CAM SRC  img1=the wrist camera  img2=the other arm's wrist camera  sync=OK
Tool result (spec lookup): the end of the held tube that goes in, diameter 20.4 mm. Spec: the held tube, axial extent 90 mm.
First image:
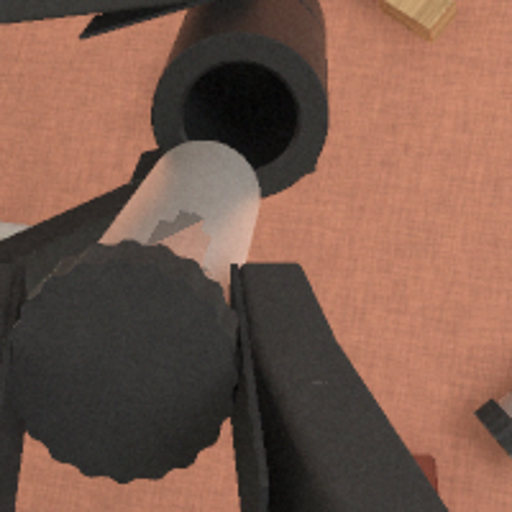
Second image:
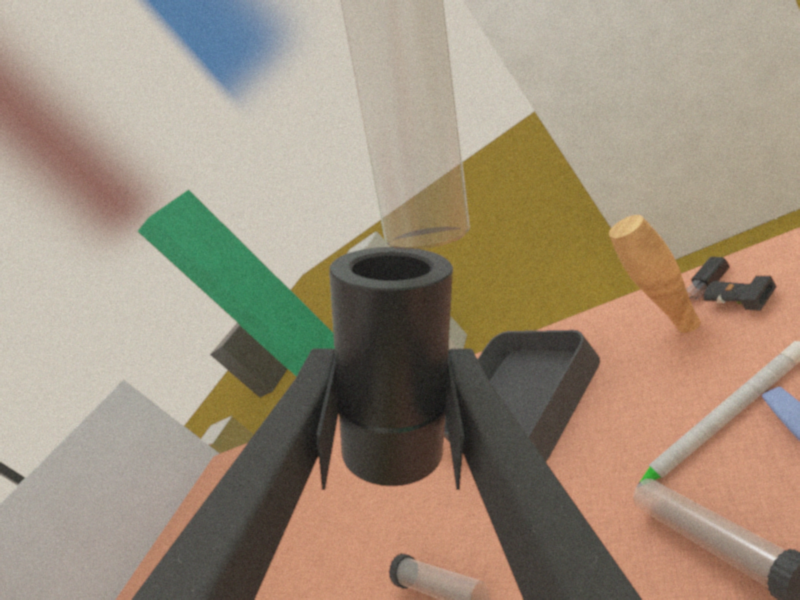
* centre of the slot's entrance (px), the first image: (239, 119)
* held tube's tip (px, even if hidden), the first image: (203, 195)
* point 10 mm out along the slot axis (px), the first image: (235, 137)
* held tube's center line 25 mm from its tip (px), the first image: (187, 228)
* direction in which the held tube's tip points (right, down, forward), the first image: [0.15, -0.20, 0.97]
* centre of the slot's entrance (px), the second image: (391, 265)
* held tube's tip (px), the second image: (427, 237)
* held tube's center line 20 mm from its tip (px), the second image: (414, 151)
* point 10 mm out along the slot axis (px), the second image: (391, 228)
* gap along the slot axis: 10.2 mm
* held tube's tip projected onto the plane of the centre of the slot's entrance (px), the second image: (426, 277)
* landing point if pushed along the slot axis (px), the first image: (208, 174)

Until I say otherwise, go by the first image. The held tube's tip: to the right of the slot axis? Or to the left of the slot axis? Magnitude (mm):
3.6 mm left

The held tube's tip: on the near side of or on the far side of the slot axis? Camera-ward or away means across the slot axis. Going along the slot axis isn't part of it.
far side

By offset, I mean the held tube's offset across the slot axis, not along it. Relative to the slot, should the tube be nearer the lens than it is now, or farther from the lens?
Nearer

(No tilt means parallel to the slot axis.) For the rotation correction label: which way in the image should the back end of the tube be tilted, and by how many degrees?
Right, 2.8°

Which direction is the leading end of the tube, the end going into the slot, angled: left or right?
right

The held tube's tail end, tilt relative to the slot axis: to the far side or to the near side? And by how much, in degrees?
9.6° to the near side

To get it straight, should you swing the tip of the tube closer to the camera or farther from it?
closer

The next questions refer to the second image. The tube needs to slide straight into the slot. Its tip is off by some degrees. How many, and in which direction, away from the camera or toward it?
1.8 degrees, toward the camera.

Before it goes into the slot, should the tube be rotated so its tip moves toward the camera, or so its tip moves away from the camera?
It should be rotated so its tip moves away from the camera.

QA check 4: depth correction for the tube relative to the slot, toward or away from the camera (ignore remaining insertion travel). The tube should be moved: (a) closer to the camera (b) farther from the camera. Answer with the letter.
b

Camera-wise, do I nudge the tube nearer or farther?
farther
